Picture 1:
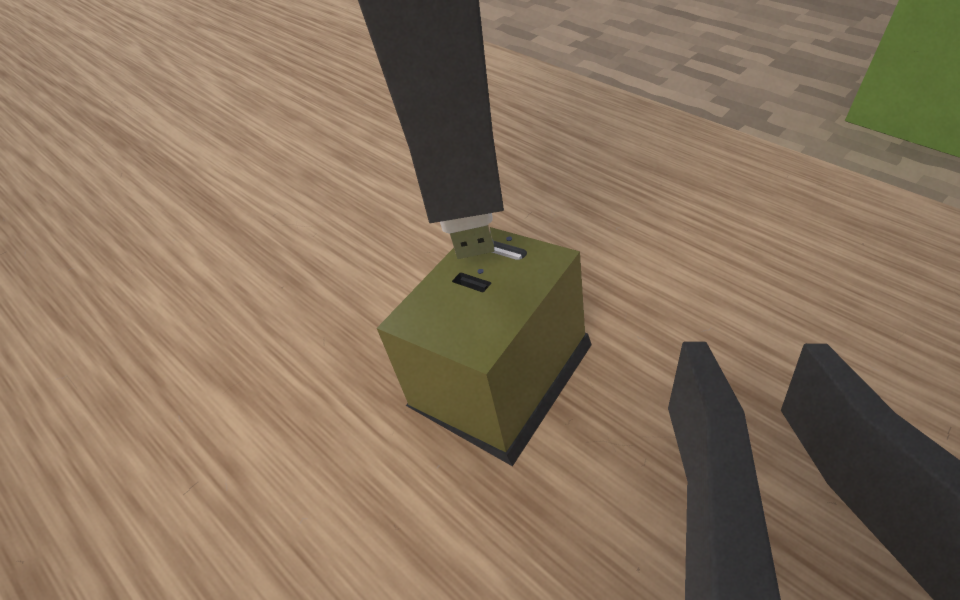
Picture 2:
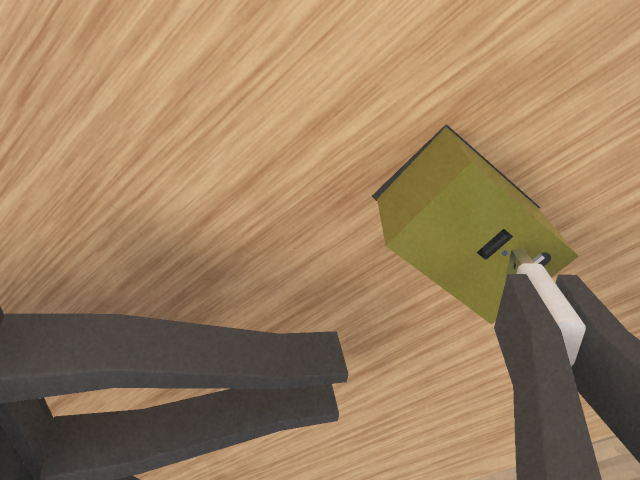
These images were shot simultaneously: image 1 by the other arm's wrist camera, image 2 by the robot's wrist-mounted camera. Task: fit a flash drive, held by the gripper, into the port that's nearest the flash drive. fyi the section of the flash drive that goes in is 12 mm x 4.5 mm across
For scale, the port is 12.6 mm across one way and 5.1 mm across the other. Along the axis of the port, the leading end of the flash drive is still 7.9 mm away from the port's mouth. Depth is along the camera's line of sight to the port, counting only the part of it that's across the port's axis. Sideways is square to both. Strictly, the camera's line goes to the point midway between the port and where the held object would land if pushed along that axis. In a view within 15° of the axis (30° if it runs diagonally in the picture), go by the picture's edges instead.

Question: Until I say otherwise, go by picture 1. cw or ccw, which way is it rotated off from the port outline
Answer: ccw
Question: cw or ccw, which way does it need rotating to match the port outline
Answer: cw
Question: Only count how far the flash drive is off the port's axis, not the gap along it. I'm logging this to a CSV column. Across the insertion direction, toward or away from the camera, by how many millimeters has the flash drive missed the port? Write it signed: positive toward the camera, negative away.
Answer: -5
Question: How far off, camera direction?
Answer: 5 mm too far from the camera.
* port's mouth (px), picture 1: (471, 282)
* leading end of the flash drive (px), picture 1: (475, 251)
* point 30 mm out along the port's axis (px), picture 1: (453, 204)
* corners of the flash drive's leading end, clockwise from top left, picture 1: (456, 250), (493, 242), (495, 252), (457, 260)
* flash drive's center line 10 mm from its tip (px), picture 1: (468, 226)
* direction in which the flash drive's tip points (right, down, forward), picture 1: [0.20, 0.68, 0.70]
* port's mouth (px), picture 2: (494, 244)
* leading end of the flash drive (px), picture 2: (514, 264)
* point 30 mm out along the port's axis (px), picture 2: (524, 295)
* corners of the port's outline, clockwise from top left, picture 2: (476, 252), (503, 228), (513, 236), (485, 260)
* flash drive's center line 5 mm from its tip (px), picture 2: (519, 272)
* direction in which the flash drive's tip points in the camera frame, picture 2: [0.05, -0.46, 0.89]
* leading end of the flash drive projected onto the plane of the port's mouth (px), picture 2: (507, 252)
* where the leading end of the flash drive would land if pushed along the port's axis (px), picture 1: (479, 270)
